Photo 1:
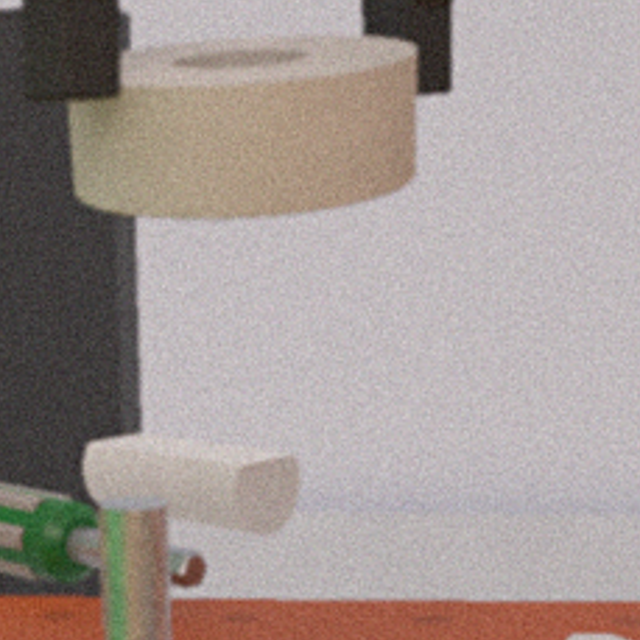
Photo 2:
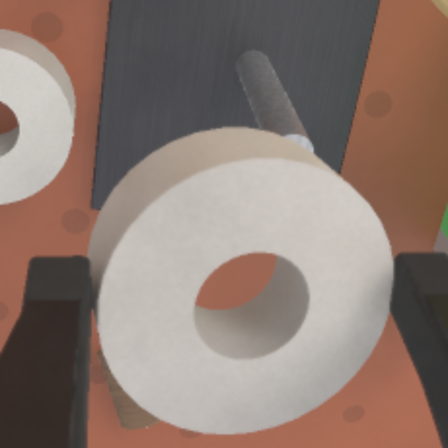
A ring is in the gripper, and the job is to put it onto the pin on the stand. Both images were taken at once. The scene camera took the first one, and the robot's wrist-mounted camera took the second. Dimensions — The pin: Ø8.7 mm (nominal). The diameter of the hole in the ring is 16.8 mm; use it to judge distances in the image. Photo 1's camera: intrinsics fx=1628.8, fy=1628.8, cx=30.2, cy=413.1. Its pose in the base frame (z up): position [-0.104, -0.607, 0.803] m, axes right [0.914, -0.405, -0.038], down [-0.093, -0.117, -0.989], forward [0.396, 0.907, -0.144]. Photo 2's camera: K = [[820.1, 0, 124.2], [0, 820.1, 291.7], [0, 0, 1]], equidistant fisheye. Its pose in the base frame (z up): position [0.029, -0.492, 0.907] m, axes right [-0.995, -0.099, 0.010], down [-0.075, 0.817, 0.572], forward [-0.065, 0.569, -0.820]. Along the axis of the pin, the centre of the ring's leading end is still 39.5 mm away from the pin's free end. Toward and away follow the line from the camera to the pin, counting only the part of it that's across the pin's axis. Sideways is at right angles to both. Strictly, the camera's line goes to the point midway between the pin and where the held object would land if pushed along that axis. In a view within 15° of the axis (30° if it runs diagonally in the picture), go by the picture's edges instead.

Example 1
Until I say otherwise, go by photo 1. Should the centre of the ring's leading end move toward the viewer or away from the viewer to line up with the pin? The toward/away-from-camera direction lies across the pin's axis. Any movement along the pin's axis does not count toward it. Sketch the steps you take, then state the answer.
Photo 1: leading end at [243, 180], pin at [133, 503]
Photo 2: leading end at [225, 262], pin at [292, 154]
Let g be the gap along the axis, d the offset away from photo 1's camera, and s the offset to the right in photo 1
s ≈ 14.9 mm
In photo 1 it looks 40.7 mm out along the axis: 0.98 g + 0.2 d - 0.01 s = 40.7
In photo 2 it looks -16.2 mm across the axis (right is positive): -0.88 d - 0.47 s = -16.2
Solving: g = 39.5 mm, d = 10.5 mm
=> Toward
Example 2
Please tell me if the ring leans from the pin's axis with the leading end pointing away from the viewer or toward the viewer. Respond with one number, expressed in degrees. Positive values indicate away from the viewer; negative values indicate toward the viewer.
+11
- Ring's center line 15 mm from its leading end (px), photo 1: [239, 62]
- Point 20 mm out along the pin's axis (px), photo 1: [128, 344]
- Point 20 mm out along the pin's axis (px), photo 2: [313, 202]
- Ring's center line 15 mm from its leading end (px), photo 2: [251, 306]
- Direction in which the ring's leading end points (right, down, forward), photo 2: [-0.14, -0.44, 0.89]
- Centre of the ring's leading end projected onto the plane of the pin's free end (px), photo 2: [201, 152]
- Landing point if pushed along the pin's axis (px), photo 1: [249, 485]
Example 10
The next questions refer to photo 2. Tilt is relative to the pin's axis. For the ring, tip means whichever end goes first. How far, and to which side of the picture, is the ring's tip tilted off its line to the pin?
10° to the left
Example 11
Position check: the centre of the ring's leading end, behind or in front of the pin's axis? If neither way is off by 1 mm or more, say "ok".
In front
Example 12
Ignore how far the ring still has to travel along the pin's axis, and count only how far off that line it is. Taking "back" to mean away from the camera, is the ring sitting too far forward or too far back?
too far forward
